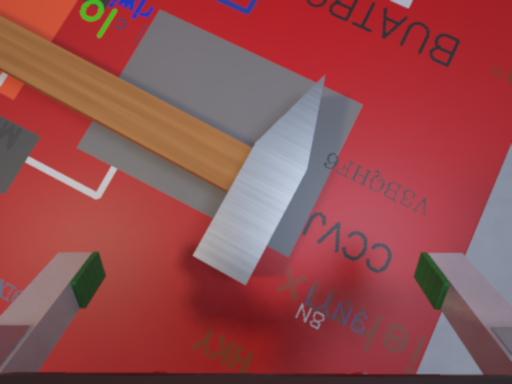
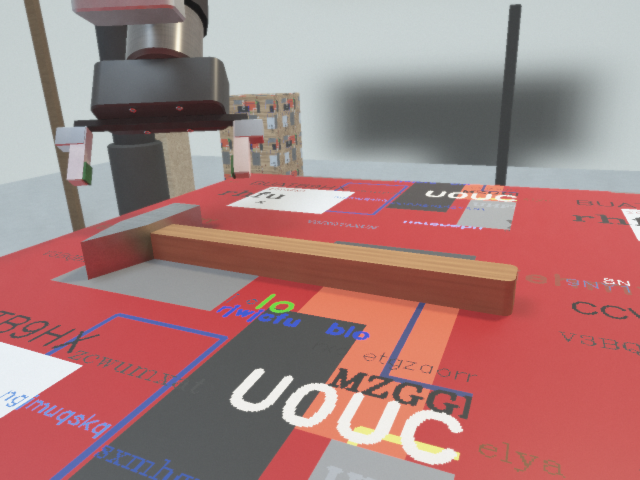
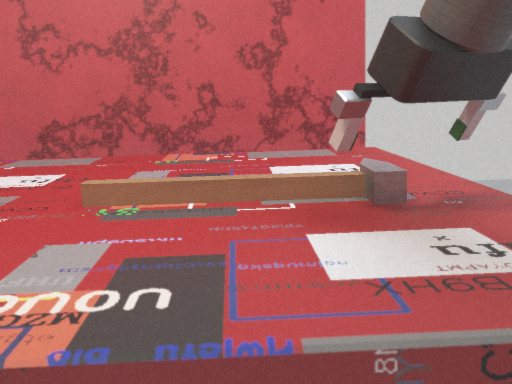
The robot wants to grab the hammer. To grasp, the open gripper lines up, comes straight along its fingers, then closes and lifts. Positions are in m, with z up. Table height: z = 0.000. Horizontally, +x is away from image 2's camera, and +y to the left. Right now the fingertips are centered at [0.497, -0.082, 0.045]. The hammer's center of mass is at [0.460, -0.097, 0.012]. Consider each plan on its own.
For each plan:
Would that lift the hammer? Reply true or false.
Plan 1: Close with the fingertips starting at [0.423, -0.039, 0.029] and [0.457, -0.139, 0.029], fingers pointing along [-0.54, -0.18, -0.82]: false
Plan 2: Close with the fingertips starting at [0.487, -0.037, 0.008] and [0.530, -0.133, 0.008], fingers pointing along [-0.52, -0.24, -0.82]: false
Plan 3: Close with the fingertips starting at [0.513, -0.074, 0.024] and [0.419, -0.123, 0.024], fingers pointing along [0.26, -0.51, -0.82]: false
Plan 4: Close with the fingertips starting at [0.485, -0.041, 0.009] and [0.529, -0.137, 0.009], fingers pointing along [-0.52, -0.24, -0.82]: false
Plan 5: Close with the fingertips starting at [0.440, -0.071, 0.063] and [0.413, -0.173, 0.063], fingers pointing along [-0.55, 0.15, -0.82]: false
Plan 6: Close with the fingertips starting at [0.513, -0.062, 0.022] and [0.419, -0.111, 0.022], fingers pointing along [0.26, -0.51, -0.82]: false
